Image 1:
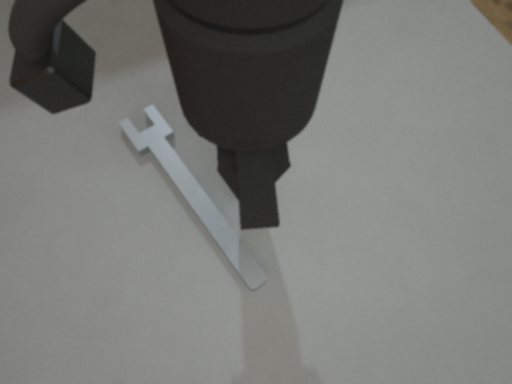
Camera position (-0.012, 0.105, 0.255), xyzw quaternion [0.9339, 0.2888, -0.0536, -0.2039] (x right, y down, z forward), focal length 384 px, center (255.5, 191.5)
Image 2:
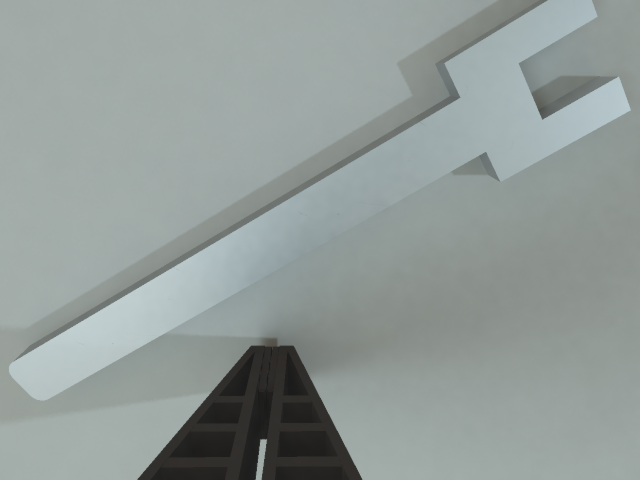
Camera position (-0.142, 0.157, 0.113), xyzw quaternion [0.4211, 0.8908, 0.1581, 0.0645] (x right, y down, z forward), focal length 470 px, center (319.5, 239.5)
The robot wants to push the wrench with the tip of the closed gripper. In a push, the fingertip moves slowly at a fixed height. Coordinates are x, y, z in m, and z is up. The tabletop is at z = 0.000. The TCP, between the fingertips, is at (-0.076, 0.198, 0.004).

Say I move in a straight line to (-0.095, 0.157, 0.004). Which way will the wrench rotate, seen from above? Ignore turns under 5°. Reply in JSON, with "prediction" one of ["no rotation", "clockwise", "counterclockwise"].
{"prediction": "clockwise"}

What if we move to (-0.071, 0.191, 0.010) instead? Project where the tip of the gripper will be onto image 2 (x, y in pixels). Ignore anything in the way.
(240, 380)

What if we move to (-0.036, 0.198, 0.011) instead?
(183, 476)

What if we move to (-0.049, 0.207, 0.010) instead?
(239, 463)
